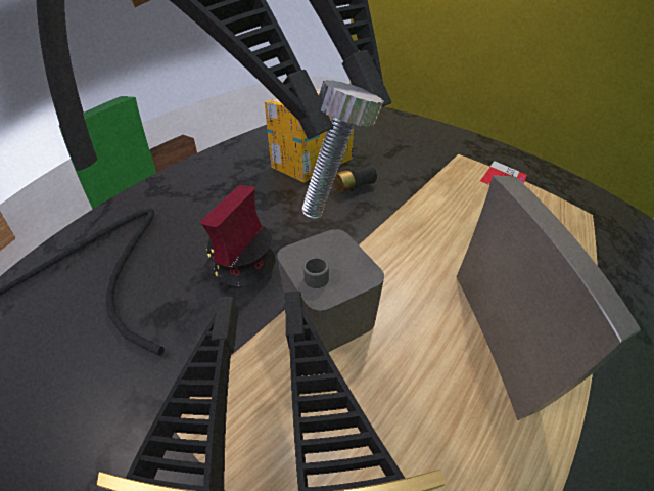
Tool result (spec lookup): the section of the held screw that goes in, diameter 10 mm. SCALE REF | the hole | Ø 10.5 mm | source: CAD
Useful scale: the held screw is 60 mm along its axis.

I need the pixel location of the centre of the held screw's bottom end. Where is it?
[311, 212]

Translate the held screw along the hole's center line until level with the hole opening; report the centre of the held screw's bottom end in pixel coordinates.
[313, 252]

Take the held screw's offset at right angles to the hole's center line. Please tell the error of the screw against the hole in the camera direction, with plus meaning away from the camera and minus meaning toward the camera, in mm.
+10 mm

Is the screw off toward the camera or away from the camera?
away from the camera

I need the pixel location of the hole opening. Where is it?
[315, 265]

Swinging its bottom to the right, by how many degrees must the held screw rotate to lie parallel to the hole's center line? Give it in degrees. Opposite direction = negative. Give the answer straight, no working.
17

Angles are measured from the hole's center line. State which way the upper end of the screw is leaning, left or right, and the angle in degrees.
Right, 17 degrees

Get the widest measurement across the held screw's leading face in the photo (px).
20 px

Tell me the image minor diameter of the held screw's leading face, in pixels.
12 px

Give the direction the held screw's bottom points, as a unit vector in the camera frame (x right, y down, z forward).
[-0.29, 0.71, 0.64]

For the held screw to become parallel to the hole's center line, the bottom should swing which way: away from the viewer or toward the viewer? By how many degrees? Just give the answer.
Toward, 1°

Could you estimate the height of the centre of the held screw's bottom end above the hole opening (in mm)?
26 mm

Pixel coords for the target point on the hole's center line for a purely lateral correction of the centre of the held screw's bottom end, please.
[313, 224]

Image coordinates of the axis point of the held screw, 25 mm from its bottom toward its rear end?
[327, 166]
